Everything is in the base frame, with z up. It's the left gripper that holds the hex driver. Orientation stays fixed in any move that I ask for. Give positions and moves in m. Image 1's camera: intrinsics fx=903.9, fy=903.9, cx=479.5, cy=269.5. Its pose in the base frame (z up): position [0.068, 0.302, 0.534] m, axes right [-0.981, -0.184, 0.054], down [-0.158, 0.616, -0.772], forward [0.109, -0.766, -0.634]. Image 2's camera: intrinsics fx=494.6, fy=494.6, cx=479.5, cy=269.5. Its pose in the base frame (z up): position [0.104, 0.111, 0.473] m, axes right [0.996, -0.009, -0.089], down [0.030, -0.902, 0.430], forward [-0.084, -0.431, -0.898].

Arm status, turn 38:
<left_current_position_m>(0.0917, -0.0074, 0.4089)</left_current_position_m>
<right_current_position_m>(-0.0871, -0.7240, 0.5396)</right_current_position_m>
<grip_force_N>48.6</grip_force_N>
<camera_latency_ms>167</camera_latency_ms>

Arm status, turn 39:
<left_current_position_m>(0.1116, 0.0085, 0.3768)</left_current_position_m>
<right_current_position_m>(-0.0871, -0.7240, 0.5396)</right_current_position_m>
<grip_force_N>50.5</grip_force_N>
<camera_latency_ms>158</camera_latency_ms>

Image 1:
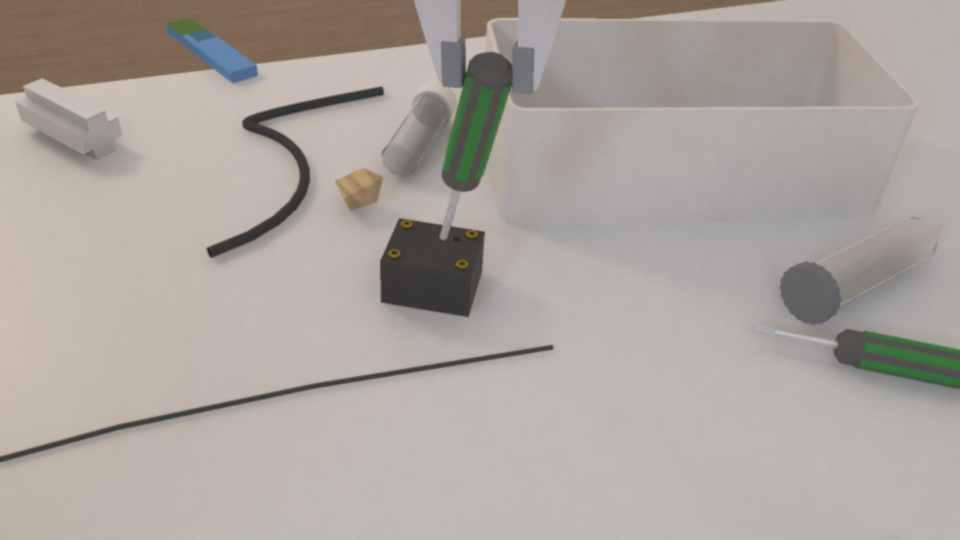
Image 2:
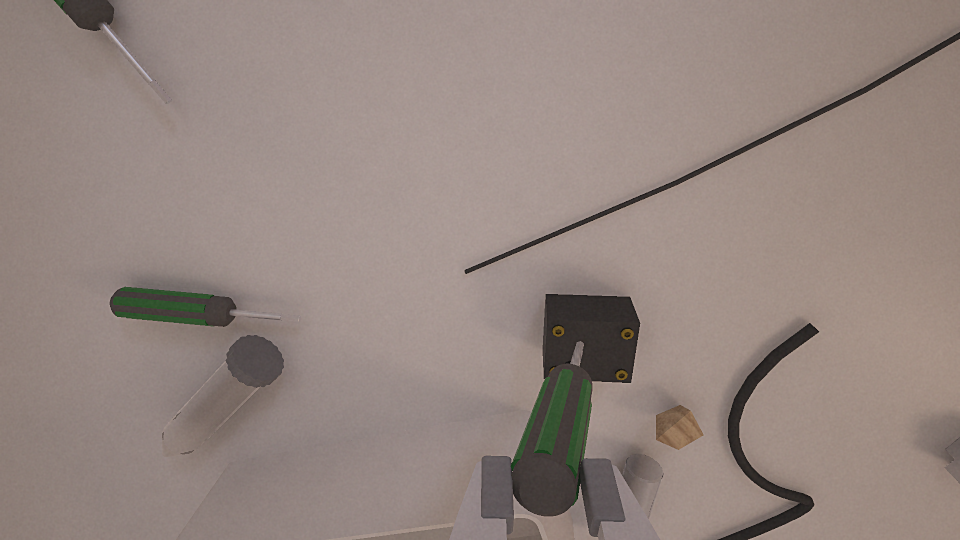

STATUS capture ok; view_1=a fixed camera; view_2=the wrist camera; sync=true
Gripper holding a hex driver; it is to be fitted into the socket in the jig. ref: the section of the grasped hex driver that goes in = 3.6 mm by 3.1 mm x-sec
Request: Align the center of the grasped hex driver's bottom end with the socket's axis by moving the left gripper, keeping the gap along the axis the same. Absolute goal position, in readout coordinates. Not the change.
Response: (0.1098, -0.0158, 0.3768)
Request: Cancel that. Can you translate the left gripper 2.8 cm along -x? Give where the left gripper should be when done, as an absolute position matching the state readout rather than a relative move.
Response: (0.0836, 0.0085, 0.3768)
